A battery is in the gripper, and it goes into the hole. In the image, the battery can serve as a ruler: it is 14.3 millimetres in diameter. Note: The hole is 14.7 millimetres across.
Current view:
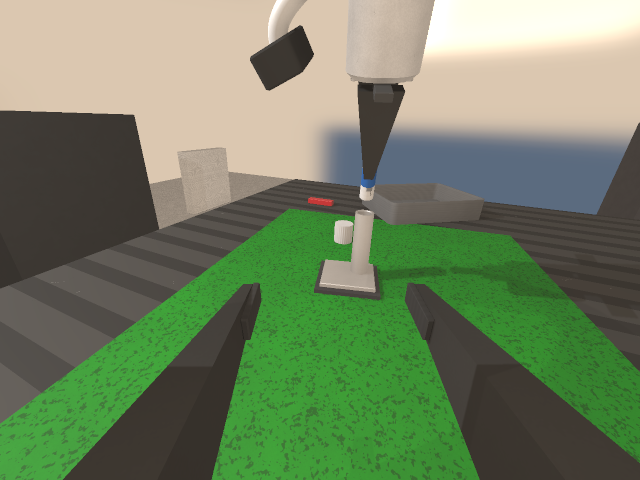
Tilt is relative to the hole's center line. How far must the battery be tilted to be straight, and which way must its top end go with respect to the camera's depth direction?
20 degrees, top end away from the camera
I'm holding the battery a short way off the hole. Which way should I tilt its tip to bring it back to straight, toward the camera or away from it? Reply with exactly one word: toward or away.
toward
